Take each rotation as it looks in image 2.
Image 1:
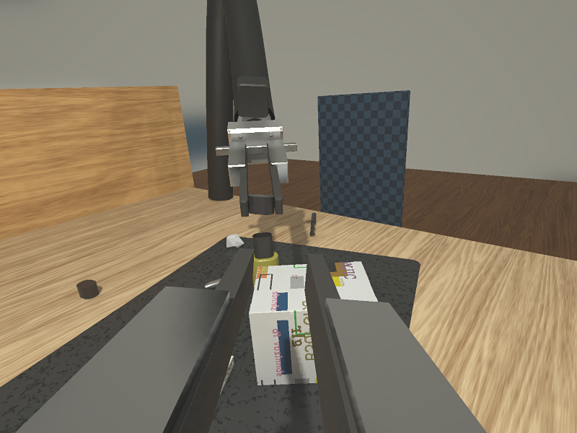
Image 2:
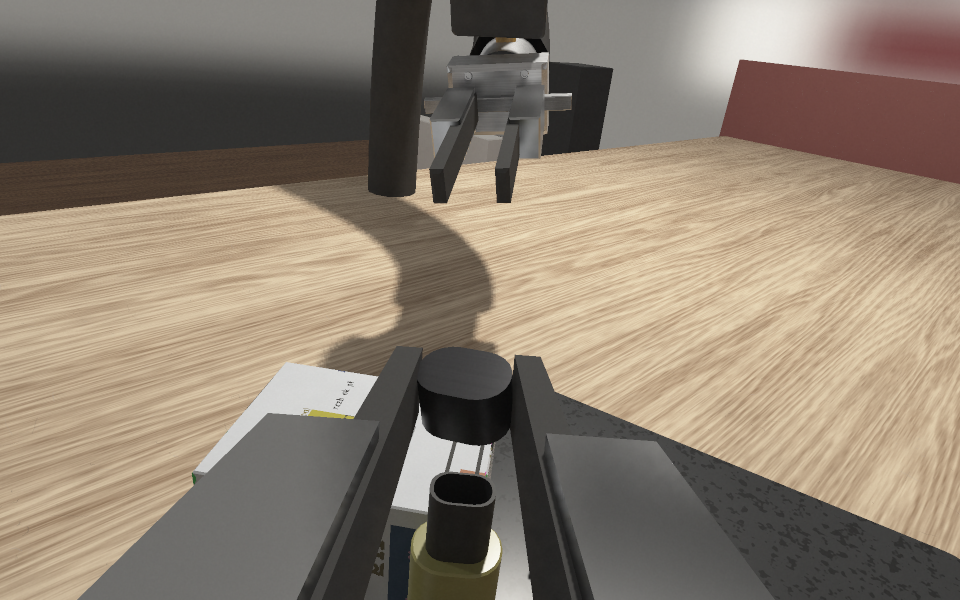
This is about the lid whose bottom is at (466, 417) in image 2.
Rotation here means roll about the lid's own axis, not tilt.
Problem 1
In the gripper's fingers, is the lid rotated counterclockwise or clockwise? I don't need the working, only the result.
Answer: clockwise

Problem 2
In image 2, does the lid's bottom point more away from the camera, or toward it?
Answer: away
